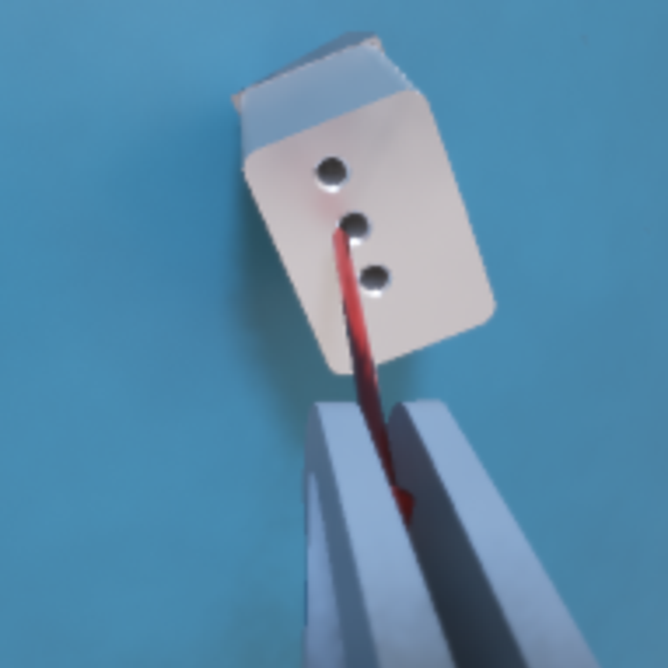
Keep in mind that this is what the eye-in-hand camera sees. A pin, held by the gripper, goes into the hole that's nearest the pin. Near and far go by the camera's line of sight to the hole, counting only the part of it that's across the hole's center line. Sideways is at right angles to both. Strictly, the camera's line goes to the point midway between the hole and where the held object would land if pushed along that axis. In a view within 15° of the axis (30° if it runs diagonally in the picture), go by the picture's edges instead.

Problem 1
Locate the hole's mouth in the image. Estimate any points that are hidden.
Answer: (354, 228)
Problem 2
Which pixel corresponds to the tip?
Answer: (337, 228)
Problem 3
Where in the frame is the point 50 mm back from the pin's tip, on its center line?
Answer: (369, 402)
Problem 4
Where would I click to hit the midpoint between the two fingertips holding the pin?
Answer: (363, 440)
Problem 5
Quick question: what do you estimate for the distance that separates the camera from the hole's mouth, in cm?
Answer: 14.6 cm
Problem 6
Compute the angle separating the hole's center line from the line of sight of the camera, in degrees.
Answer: 24 deg
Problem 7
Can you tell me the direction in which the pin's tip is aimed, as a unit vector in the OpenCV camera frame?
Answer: [0.08, -0.43, 0.90]
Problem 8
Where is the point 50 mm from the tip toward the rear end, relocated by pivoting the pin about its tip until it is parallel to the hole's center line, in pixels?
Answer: (388, 391)
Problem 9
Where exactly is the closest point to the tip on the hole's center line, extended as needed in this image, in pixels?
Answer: (354, 229)
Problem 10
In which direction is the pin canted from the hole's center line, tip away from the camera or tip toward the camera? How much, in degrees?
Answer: Toward, 1 deg
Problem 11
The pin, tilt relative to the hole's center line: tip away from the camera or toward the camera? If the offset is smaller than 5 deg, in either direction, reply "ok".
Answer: ok
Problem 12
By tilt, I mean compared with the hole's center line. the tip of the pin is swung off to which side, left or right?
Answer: right
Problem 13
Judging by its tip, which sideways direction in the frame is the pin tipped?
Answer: Right
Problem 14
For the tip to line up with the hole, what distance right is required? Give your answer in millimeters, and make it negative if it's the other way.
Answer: 2.6
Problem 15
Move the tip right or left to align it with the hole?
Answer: Right
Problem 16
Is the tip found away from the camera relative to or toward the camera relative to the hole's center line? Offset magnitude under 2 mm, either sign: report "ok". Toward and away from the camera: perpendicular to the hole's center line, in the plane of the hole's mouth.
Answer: ok
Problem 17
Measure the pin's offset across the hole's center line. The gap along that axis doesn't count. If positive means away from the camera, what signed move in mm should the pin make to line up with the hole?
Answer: +1.2 mm
